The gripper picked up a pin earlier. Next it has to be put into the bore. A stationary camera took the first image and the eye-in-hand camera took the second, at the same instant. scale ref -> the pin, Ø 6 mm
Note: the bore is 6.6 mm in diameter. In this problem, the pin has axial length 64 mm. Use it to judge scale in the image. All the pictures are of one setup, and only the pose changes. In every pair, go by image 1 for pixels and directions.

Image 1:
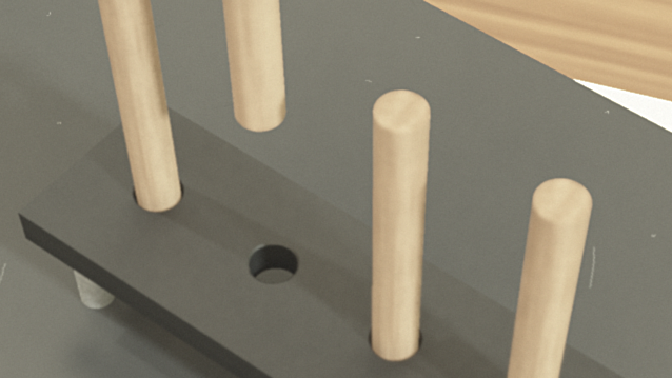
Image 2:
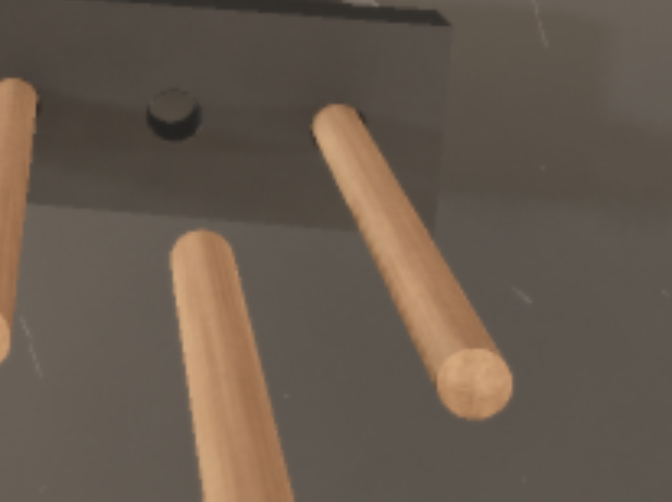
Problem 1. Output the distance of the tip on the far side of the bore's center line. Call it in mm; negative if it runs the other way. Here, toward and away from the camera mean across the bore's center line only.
0
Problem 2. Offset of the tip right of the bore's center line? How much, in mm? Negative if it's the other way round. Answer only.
0
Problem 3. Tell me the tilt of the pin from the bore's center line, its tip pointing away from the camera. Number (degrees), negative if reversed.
0

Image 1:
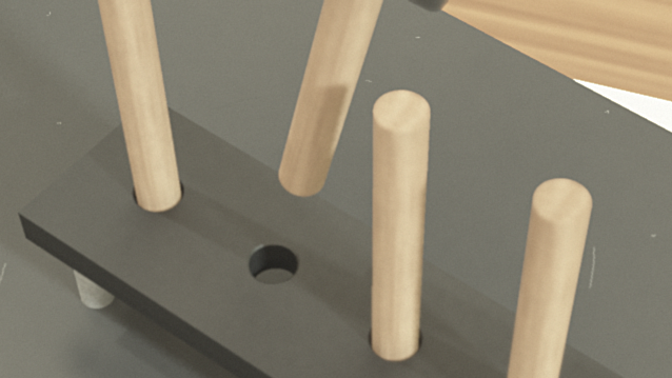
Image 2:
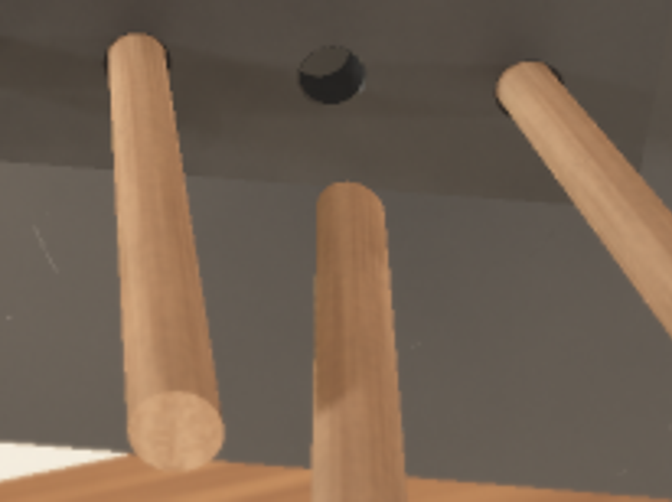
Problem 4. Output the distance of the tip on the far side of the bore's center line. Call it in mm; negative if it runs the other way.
+4
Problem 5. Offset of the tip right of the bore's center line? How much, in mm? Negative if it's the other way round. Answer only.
+5
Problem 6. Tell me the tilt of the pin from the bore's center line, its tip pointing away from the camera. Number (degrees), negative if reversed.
+9

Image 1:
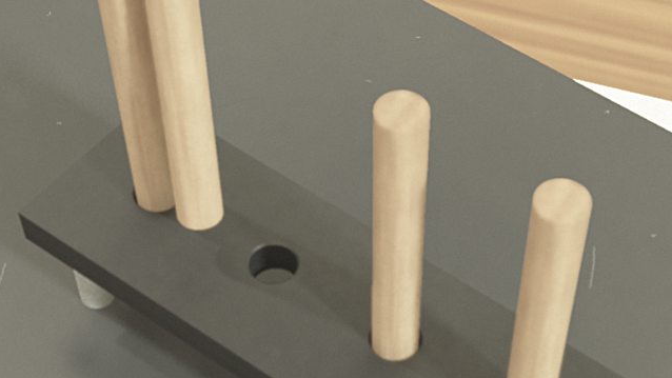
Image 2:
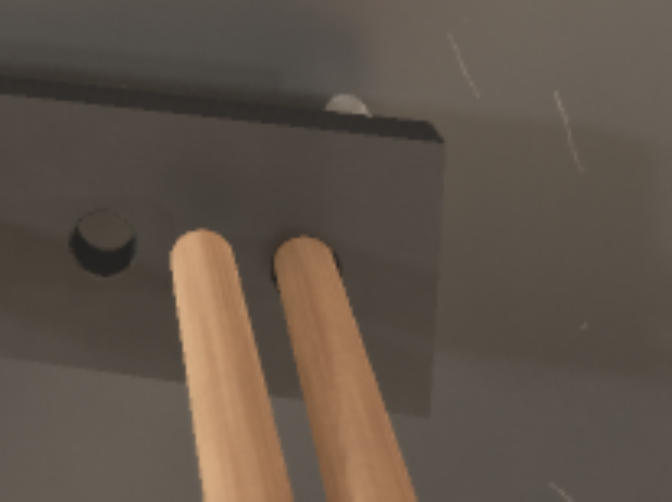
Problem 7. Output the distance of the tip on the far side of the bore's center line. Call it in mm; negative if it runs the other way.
+5
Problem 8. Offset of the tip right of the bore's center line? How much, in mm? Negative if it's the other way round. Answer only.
-9
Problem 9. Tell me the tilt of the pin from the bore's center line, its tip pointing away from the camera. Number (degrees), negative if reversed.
-6

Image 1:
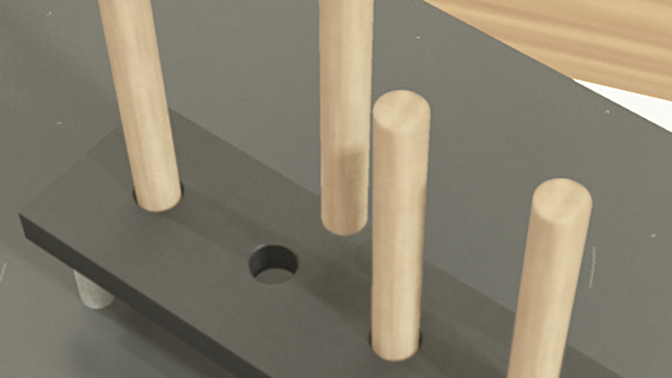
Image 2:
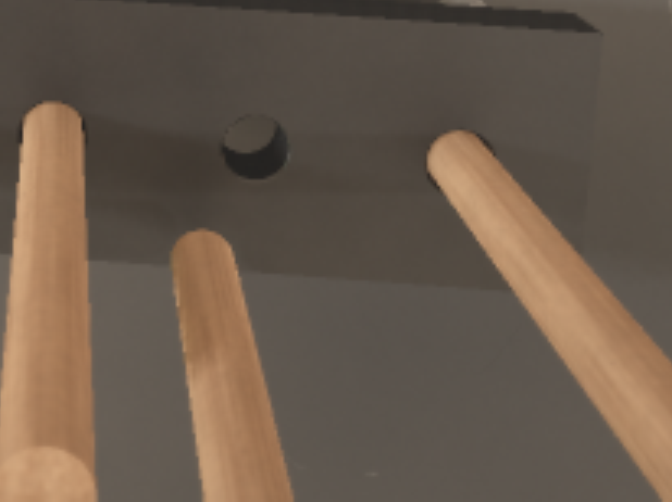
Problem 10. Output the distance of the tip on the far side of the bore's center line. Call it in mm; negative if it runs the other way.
+3
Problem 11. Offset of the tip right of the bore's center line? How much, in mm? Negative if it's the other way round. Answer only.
+10
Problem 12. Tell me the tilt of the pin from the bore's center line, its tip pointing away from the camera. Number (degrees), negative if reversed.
+1

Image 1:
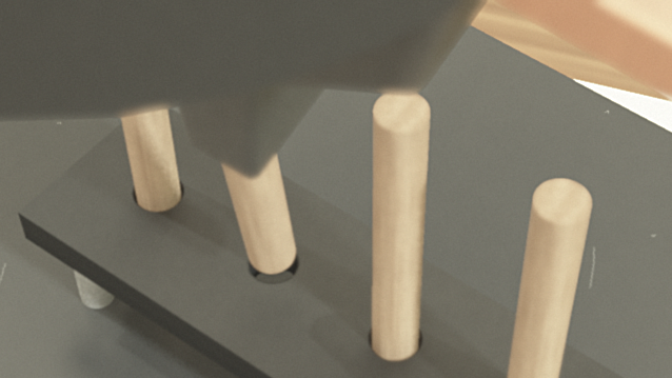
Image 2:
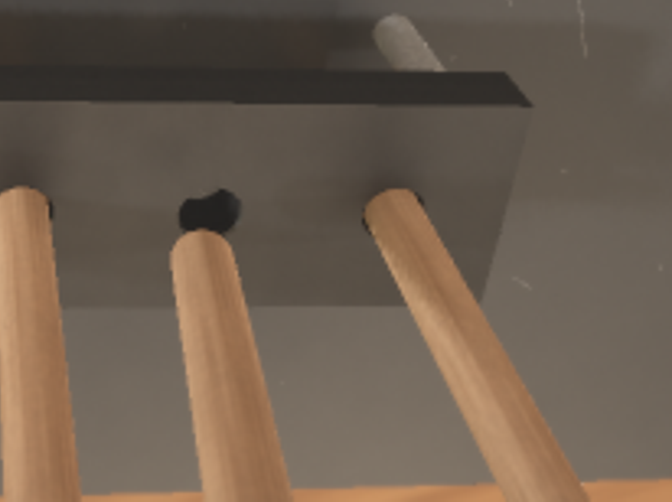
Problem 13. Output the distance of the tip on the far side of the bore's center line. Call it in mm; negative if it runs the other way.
-6
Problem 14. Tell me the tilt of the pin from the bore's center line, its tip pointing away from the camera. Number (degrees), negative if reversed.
+16

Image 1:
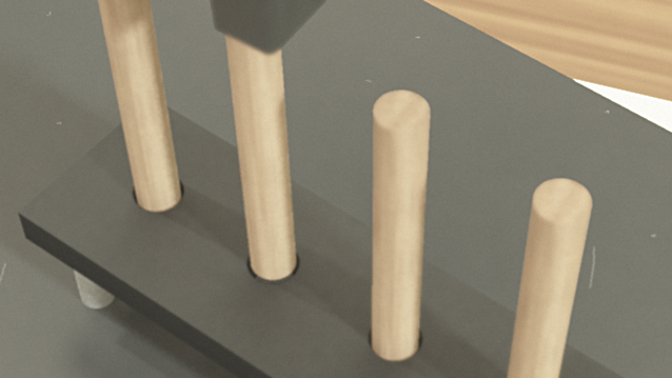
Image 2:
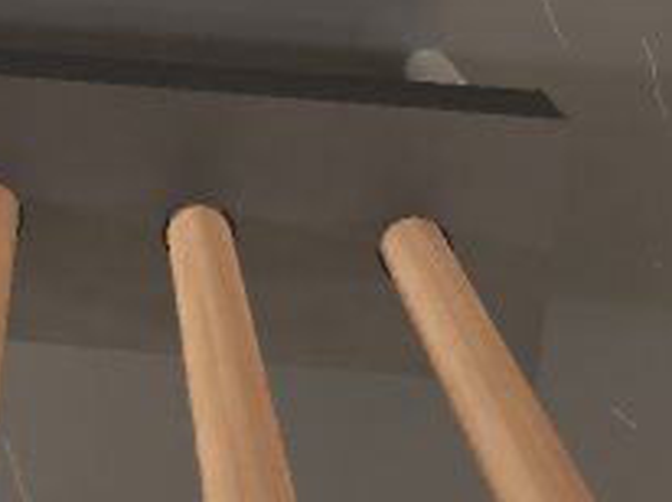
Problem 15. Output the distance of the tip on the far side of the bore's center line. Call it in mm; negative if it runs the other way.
0
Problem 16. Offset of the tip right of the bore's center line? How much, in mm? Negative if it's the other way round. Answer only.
0
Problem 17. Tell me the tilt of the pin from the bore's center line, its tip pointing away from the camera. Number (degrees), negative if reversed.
0
